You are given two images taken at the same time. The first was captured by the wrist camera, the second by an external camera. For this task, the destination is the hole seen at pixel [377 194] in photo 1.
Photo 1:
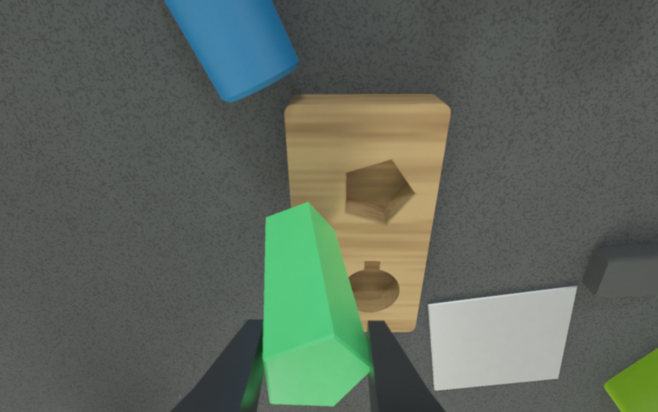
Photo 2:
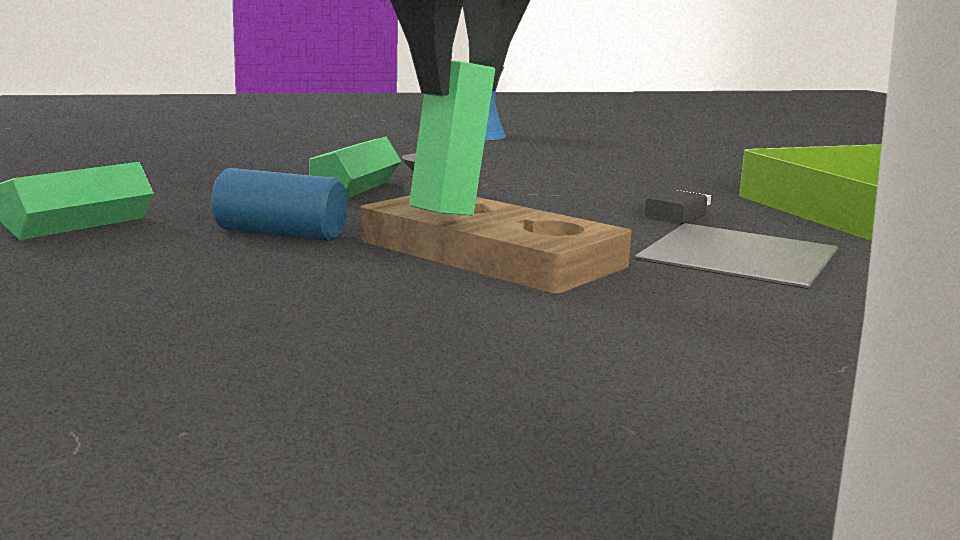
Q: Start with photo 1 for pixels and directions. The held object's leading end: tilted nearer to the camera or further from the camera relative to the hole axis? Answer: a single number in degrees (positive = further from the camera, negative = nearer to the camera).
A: -1

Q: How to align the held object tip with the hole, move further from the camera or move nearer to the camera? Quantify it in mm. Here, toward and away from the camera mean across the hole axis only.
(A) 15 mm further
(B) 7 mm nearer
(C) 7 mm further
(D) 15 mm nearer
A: D

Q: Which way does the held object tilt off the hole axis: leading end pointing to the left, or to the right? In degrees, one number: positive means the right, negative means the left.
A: -9

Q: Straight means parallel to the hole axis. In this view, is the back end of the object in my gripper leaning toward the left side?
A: No
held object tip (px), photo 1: (298, 232)
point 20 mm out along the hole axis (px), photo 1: (382, 218)
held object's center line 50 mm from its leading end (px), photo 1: (309, 322)
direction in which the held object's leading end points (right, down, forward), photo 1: [-0.15, -0.49, 0.86]
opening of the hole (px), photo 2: (462, 207)
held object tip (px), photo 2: (441, 210)
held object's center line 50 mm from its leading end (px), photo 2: (457, 103)
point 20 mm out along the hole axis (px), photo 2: (464, 169)
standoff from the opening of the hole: 7 mm
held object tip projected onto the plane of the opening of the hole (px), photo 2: (441, 224)
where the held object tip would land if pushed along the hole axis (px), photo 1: (299, 224)
